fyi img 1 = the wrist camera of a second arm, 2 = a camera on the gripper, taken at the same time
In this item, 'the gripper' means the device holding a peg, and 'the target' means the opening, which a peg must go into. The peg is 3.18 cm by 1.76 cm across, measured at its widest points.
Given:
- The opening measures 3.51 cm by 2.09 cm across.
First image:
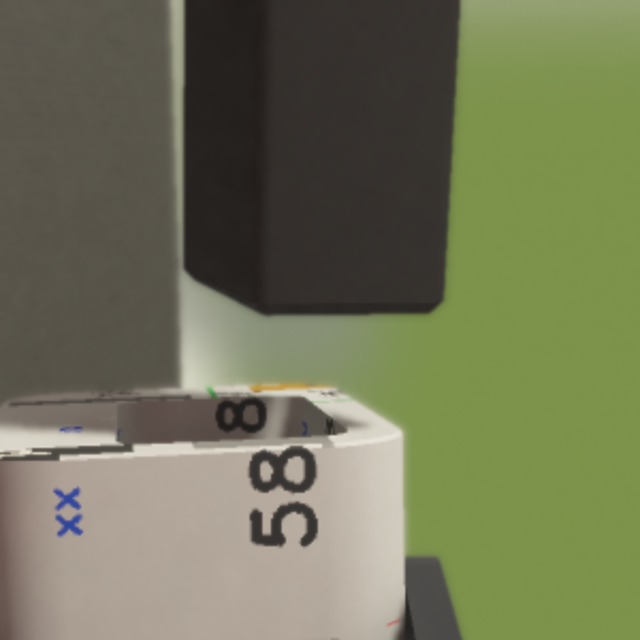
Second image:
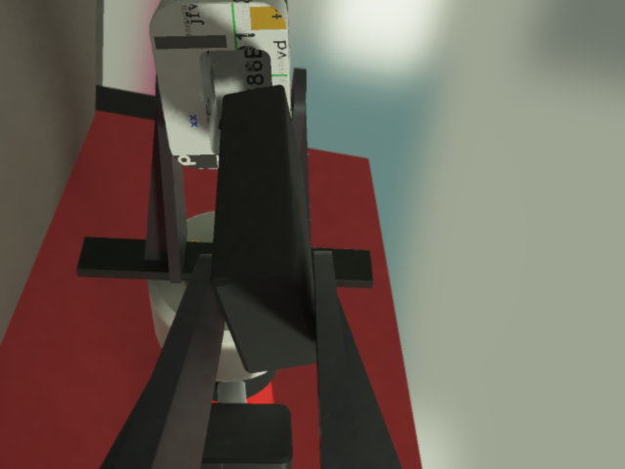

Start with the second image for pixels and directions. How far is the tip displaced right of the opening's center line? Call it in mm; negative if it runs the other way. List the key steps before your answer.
Tip at (264, 134), opening at (239, 105)
Gap along the axis ≈ 11.8 mm
Pushed straight in, it lands at (266, 116)
Its miss has a component of 27.7 px right
Scale that way ≈ 3.27 px/mm
Offset = 27.7 / 3.27 = 8.5 mm
So: 8.5
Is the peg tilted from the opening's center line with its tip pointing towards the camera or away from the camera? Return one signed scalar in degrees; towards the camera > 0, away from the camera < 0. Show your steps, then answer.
Tip at (264, 134)
50 mm back along its center line: (267, 251)
If it were straight, that would be at (256, 239)
The difference has a component of 12.2 px away from the camera
At about 3.35 px/mm, that's 12.2 / 3.35 = 3.6 mm
Its tail end leans asin(3.6 / 50) = 4° that way, so its tip points towards the camera
So: 4
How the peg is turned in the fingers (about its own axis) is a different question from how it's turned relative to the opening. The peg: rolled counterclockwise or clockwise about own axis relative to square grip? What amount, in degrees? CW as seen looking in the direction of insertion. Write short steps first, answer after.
Across its tip, its midline runs from (239, 139) to (290, 130)
Square in the fingers, that would run from (238, 136) to (290, 133)
So it's rolled about 8° counterclockwise
So: 8° counterclockwise
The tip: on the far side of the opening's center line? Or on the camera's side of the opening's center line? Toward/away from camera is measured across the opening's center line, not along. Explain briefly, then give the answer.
The second image: tip at (264, 134), opening at (239, 105)
The first image: tip at (301, 295), opening at (221, 416)
Let g be the gap along the axis, d the offset away from the second image's camera, and s the offset to the right in the second image
s ≈ 8.5 mm
In the second image it looks 6.9 mm out along the axis: 0.44 g + 0.89 d - 0.04 s = 6.9
In the first image it looks 11.3 mm out along the axis: 0.99 g - 0.12 d - 0.01 s = 11.3
Solving: g = 11.8 mm, d = 2.3 mm
So: far side
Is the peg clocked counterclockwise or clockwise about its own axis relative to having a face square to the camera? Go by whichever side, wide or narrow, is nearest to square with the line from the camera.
counterclockwise
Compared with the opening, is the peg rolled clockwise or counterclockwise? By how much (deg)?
9° counterclockwise
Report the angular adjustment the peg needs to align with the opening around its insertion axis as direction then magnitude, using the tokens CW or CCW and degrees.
CW 9
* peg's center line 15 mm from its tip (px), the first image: (306, 133)
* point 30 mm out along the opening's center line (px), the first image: (208, 104)
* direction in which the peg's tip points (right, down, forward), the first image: [-0.02, 0.96, 0.26]
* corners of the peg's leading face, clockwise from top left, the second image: (226, 95), (280, 86), (298, 169), (250, 178)
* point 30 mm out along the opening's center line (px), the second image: (231, 155)
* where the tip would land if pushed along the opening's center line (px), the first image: (304, 417)
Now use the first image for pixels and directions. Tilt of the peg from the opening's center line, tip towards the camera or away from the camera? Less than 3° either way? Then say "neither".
away
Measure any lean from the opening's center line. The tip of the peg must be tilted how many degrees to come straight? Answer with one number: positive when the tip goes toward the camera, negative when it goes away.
+4°
